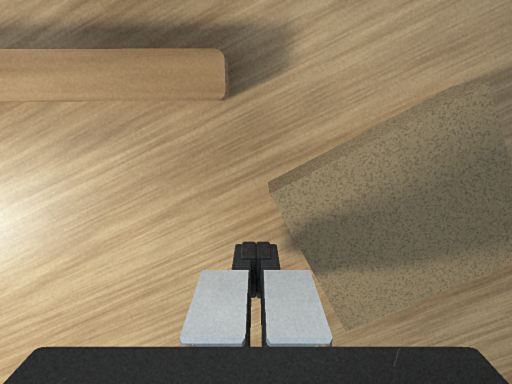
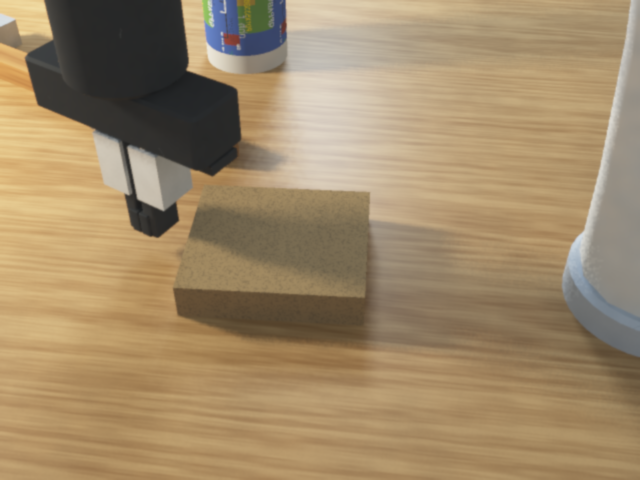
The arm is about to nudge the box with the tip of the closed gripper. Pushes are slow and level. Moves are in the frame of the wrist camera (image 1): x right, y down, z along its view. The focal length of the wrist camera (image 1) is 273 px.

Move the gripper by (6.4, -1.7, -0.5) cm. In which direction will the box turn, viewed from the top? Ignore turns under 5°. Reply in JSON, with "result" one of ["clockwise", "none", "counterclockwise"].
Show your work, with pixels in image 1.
The push goes from (256, 260) to (388, 227).
In image 1, it goes mostly right.
The center of mass is at (396, 215). Projected to the push's height, it's at (400, 219).
The push's line passes through the center of mass.
Pushing right, through the center of mass, slides it with almost no turn.
Answer: {"result": "none"}

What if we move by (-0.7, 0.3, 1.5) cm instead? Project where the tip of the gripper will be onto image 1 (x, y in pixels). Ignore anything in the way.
(243, 259)
